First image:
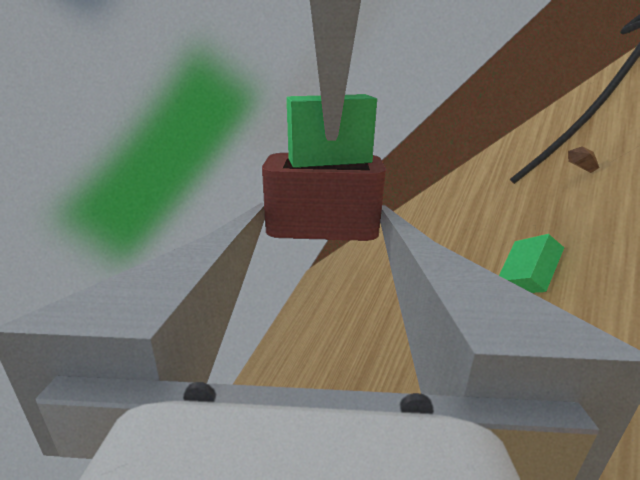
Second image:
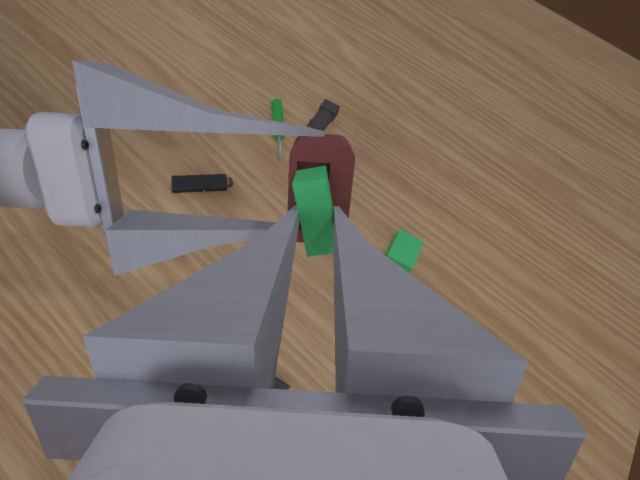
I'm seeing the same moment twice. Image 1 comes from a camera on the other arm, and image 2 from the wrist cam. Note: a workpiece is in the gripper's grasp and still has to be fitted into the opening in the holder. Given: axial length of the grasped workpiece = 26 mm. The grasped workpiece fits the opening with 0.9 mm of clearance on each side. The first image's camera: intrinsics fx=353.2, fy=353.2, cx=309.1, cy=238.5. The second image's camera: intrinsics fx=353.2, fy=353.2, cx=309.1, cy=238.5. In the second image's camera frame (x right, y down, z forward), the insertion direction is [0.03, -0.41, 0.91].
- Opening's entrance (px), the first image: (326,164)
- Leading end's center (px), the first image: (329,160)
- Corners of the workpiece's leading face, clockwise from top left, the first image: (288,158), (362,154), (372,163), (293,167)
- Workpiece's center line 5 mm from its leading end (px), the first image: (329,149)
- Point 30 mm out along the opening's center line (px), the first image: (328,90)
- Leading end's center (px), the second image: (317,201)
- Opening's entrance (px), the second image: (311,198)
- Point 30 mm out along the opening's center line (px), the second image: (309,219)
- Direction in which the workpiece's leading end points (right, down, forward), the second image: [0.05, -0.40, 0.91]
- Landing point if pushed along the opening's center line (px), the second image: (317,201)
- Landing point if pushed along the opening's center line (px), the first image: (329,162)
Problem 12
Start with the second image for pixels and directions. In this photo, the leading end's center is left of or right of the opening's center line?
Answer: Right
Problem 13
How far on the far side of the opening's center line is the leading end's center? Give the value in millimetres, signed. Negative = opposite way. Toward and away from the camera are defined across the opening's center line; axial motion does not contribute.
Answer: +1
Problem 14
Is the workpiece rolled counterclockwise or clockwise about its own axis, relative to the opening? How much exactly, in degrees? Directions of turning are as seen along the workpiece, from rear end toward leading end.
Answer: 14 degrees counterclockwise
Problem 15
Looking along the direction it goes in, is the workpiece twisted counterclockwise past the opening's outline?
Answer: Yes.
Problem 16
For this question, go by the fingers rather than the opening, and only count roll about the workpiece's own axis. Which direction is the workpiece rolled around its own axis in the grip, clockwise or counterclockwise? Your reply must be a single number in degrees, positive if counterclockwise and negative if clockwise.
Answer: +12
